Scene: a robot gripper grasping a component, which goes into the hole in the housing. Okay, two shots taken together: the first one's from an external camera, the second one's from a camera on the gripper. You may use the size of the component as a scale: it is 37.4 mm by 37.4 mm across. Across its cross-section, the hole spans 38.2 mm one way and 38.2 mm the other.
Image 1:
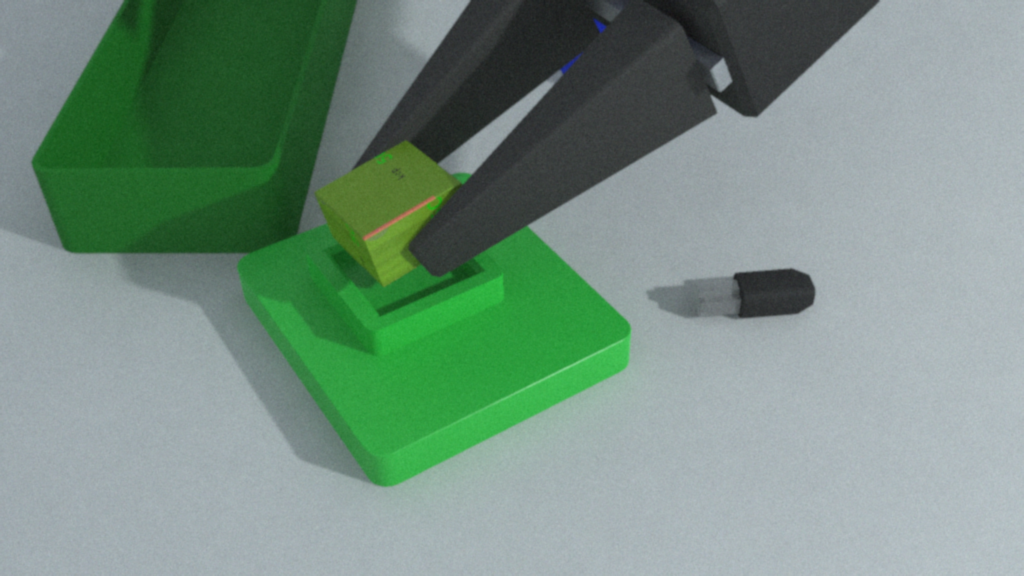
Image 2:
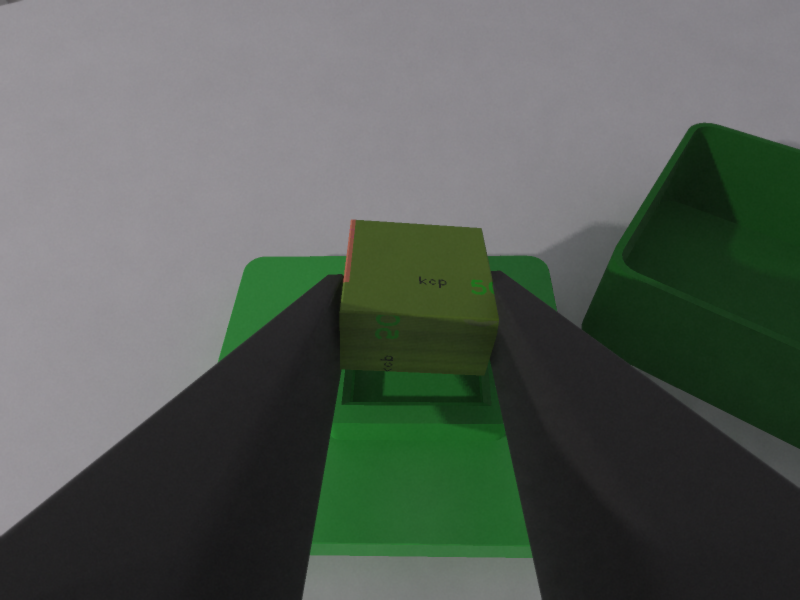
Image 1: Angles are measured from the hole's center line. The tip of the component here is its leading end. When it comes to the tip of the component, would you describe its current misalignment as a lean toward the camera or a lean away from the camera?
Toward
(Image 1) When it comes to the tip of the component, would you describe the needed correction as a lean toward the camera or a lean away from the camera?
Away
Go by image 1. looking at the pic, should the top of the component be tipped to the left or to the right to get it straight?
right
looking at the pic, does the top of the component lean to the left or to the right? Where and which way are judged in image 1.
left
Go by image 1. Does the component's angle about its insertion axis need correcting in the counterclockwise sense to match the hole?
No.
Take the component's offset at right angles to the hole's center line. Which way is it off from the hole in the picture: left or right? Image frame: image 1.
Right
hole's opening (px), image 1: [402, 260]
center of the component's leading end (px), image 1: [404, 234]
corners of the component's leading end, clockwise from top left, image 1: [335, 238], [421, 187], [475, 231], [384, 286]
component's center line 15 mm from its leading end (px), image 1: [391, 201]
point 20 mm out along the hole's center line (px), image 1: [397, 215]
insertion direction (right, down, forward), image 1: [0.02, 0.74, 0.67]
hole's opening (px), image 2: [416, 342]
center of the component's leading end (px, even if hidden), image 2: [411, 322]
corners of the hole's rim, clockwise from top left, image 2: [359, 293], [475, 293], [483, 399], [349, 398]
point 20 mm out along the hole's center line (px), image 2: [416, 302]
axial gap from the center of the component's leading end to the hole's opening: 12 mm
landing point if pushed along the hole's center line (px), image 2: [412, 344]
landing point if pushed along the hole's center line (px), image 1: [406, 261]
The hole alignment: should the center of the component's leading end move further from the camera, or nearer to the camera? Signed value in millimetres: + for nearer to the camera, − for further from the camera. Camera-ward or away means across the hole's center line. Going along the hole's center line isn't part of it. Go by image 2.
-1
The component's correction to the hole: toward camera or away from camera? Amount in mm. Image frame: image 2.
Away from camera, 1 mm.
